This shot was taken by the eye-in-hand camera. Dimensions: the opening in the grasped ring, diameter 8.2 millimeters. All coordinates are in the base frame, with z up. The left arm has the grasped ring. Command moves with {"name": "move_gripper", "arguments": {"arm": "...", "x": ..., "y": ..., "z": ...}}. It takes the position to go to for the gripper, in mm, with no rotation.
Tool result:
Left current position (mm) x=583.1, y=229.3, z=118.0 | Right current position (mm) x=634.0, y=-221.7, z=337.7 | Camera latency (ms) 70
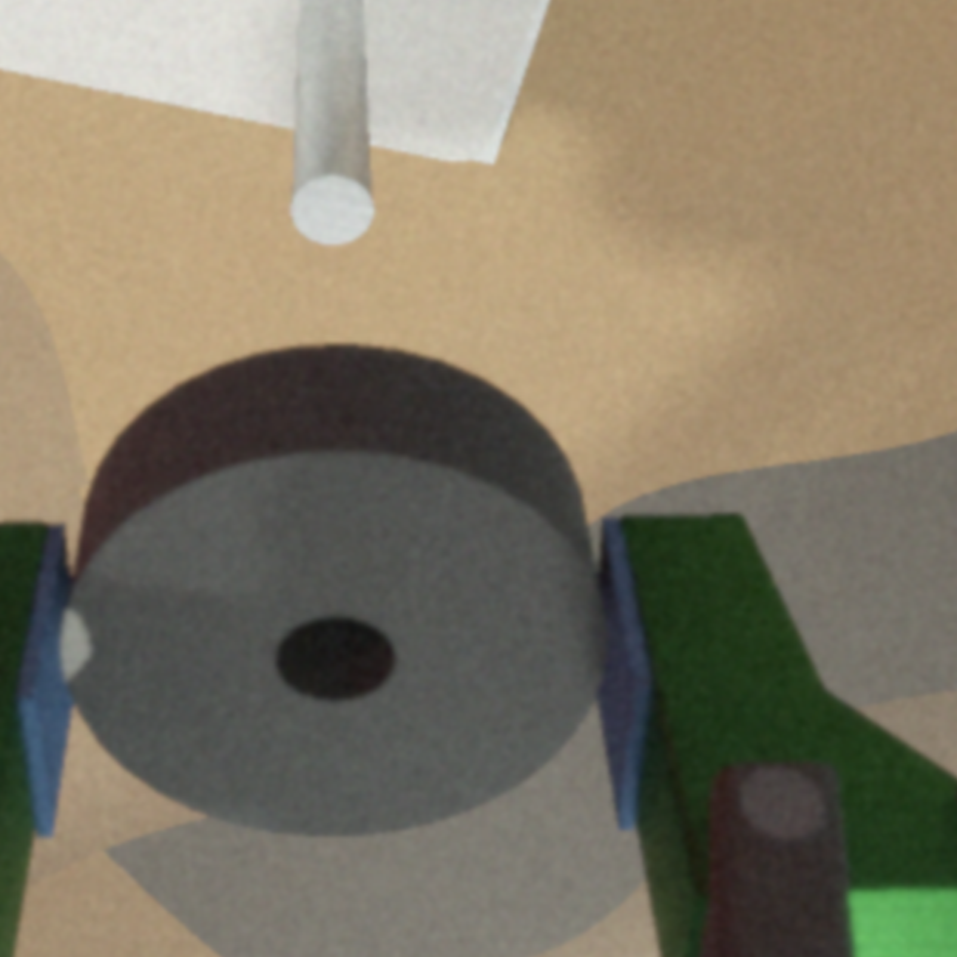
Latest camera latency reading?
70 ms
